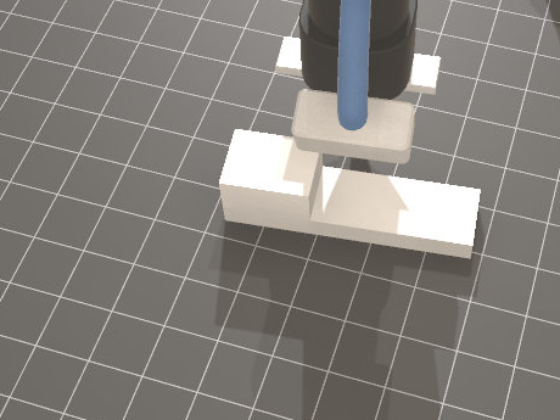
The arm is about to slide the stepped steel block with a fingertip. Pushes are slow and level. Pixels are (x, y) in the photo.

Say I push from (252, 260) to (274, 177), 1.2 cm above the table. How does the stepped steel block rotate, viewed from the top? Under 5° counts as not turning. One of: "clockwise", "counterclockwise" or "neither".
clockwise
